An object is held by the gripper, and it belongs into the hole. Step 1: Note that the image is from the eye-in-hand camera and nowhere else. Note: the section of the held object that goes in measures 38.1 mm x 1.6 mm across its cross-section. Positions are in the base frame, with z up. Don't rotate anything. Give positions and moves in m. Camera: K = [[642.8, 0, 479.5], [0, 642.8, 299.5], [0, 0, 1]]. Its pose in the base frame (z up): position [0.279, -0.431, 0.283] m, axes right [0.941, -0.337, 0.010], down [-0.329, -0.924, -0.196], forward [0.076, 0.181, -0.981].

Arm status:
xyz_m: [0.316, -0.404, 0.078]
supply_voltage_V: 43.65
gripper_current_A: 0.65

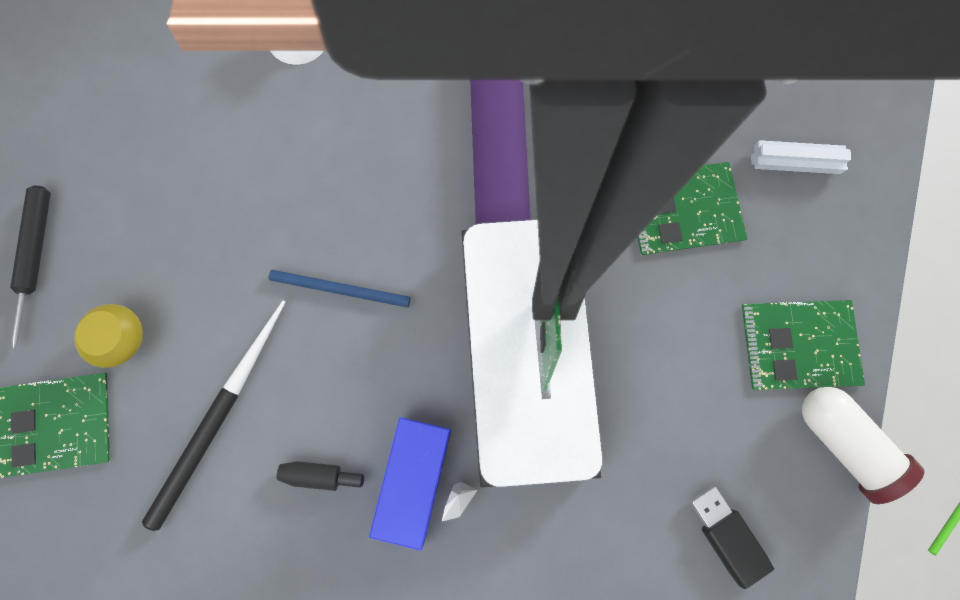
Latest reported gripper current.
0.65 A

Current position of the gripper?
[0.316, -0.404, 0.078]
